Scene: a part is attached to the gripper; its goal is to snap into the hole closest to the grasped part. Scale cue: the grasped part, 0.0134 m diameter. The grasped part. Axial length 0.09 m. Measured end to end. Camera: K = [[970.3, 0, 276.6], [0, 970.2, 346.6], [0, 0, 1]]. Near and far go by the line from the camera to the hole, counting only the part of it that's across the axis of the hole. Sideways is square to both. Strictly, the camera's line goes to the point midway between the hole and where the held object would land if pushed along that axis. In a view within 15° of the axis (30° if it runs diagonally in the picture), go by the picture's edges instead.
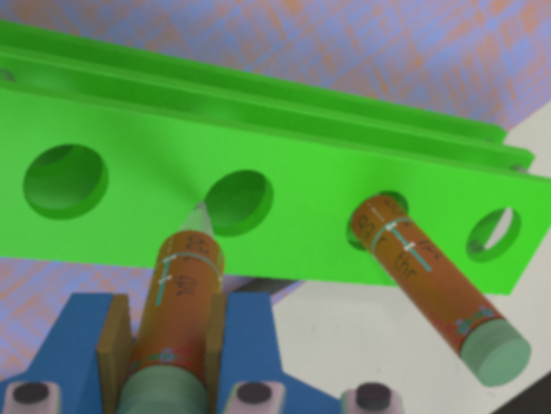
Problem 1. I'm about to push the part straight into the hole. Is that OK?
No. Swing the part's tail end 15 degrees right and 24 degrees farther from the camera, pivoting on its leading end. Shift the part 6.7 mm right and 6.6 mm farther from the camera. Then push it straight in.
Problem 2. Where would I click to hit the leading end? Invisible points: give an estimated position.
(201, 204)
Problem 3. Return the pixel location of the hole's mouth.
(238, 204)
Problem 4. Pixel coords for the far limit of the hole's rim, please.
(254, 228)
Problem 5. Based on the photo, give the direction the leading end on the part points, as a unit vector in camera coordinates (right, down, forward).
[0.00, -0.50, 0.87]
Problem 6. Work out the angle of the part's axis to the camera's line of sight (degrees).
22
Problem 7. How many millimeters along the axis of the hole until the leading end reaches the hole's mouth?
0.5 mm
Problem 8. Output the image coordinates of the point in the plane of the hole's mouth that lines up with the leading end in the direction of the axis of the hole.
(200, 203)
